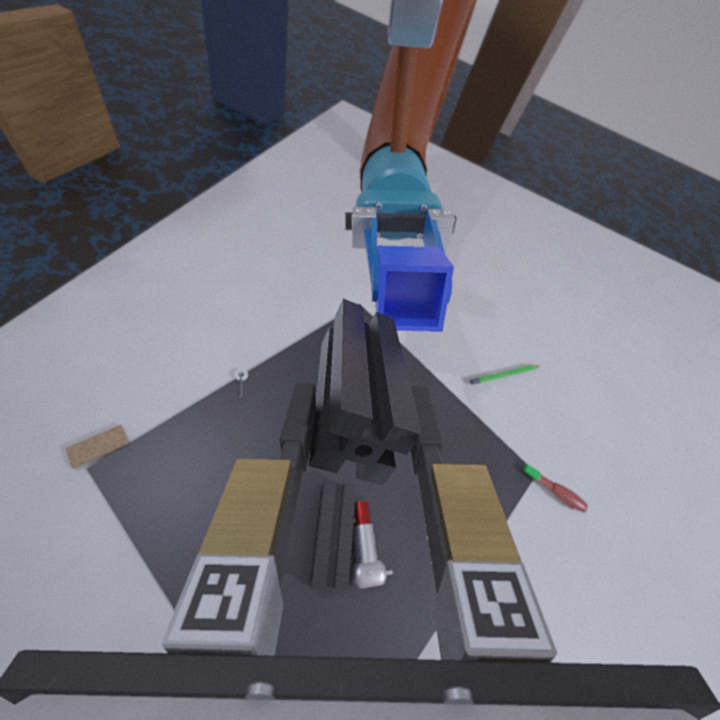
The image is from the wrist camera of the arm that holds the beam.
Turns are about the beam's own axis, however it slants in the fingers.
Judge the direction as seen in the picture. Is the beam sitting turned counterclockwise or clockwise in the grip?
Clockwise
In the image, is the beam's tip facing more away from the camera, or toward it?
Away
